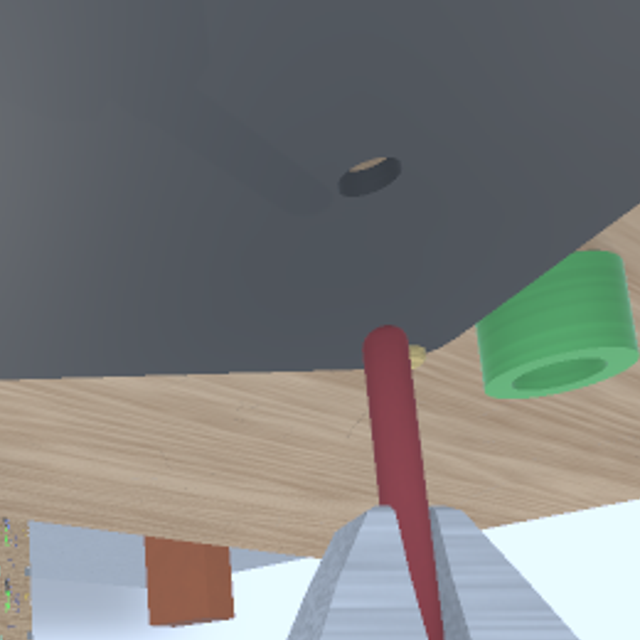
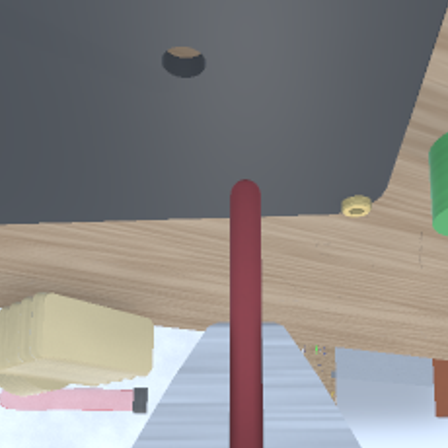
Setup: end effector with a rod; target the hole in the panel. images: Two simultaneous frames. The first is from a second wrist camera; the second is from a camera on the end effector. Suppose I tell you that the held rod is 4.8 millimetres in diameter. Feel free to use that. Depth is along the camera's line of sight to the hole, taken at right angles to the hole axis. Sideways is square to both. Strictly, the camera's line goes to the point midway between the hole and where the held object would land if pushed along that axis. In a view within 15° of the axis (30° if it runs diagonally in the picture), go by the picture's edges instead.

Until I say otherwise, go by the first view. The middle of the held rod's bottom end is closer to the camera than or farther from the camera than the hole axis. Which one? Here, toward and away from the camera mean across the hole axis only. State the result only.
farther
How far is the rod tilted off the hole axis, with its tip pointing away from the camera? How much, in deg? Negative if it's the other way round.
0
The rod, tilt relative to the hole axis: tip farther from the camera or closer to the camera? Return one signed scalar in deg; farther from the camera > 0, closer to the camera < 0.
0
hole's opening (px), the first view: (368, 177)
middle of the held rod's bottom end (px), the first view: (382, 327)
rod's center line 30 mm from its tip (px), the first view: (410, 564)
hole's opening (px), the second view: (183, 62)
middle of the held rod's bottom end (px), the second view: (245, 181)
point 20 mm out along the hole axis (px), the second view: (181, 197)
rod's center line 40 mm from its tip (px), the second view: (246, 435)
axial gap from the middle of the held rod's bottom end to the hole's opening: 1.09 cm
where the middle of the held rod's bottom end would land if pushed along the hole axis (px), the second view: (245, 118)
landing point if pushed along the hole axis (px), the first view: (373, 248)
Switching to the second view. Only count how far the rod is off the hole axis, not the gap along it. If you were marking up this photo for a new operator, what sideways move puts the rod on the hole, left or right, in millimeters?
Left, 9.2 mm
